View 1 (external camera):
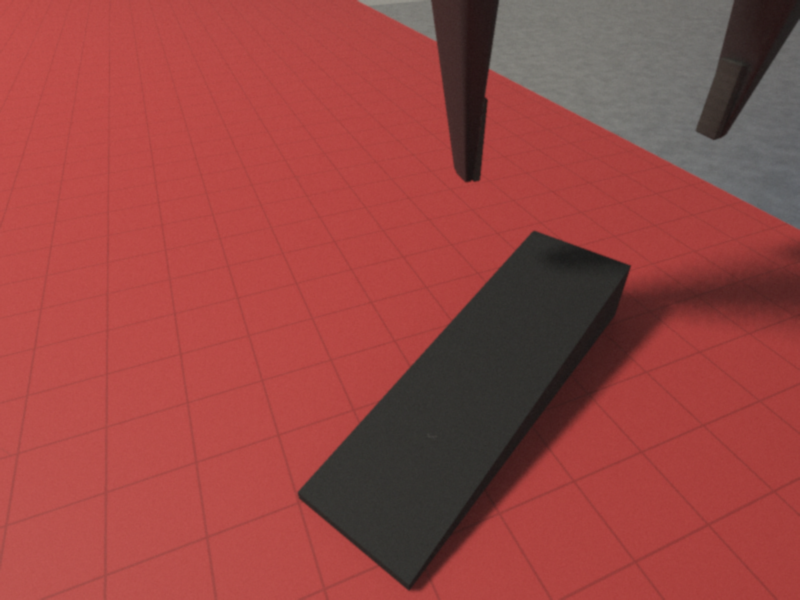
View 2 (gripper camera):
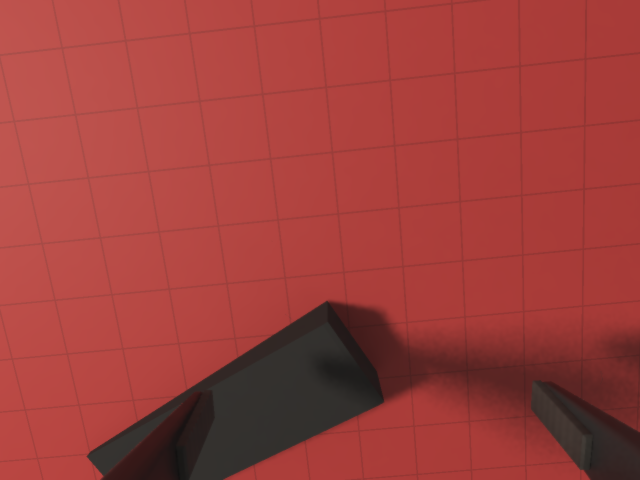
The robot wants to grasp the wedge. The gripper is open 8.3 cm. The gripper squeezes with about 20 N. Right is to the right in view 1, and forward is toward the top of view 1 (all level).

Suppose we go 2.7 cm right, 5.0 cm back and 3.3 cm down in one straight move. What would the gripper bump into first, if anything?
Nothing
